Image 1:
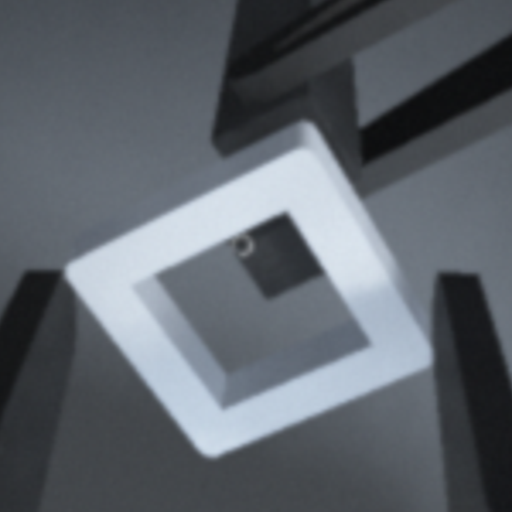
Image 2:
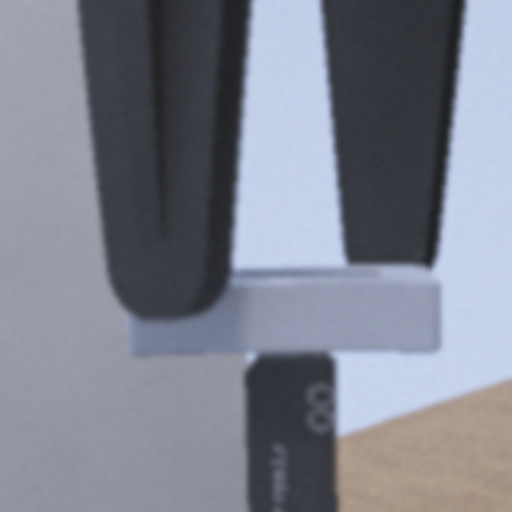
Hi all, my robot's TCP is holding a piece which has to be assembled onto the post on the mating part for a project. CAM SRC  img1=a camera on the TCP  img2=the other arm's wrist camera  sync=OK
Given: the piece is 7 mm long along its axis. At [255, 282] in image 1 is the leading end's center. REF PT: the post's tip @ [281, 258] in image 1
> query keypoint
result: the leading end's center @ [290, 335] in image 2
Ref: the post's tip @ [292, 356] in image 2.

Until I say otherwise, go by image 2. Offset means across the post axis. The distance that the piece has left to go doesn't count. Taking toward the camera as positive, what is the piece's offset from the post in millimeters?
-3.8 mm
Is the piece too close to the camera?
No.
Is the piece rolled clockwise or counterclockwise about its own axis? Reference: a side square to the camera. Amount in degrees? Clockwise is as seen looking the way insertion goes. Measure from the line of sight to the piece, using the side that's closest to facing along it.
clockwise, 3°
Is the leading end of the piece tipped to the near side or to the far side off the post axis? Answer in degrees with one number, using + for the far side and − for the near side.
0
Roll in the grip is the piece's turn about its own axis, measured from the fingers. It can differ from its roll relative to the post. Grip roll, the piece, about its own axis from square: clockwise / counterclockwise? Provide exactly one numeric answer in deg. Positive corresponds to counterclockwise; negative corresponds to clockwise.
+29
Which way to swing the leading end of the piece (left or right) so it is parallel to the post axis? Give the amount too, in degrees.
0°
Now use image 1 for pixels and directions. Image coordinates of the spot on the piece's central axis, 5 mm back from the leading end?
[253, 305]
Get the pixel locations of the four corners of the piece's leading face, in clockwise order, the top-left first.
[71, 236], [308, 115], [434, 326], [210, 423]
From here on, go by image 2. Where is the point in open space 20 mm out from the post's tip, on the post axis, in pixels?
[290, 179]
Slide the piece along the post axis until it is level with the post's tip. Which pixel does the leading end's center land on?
[291, 351]
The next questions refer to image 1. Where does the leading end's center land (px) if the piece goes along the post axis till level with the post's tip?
[256, 273]
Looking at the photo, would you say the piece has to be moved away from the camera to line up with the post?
No
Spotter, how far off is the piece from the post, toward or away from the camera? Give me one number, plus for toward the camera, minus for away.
-2.3 mm
